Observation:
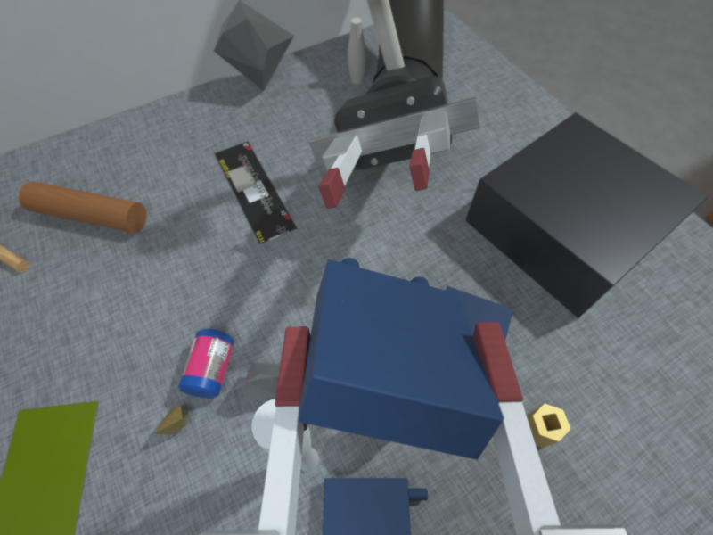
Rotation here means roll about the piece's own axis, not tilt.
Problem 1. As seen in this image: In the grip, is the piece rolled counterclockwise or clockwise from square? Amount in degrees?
18 deg clockwise
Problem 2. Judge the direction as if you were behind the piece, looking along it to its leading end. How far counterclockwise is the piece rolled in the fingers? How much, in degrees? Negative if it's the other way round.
-18
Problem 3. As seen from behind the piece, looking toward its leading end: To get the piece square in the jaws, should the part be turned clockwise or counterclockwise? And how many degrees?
18 deg counterclockwise
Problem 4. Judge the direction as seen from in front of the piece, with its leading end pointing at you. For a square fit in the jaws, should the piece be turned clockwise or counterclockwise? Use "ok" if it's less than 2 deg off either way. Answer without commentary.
clockwise
